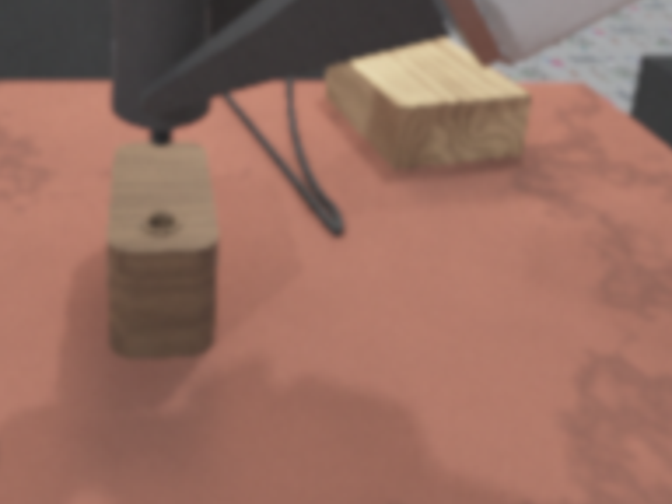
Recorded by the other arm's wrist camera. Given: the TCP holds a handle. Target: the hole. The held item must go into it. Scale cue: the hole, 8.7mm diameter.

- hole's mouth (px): (161, 220)
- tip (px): (161, 140)
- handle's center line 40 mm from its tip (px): (161, 23)
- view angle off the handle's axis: 58 degrees
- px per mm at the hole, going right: 3.1
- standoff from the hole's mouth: 30 mm
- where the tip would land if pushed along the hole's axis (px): (161, 223)
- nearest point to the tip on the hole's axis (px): (161, 138)
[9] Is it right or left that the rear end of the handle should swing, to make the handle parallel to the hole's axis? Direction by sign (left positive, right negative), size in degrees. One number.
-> 0
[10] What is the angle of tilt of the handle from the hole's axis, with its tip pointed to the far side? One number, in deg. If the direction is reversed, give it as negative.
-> 6
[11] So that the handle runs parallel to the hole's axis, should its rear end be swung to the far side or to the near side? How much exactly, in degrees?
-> far side, 6 degrees
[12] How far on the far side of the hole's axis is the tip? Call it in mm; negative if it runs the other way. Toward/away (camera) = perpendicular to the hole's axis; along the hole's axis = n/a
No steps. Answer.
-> -1
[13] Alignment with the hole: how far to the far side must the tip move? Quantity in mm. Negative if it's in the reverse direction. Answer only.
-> 1
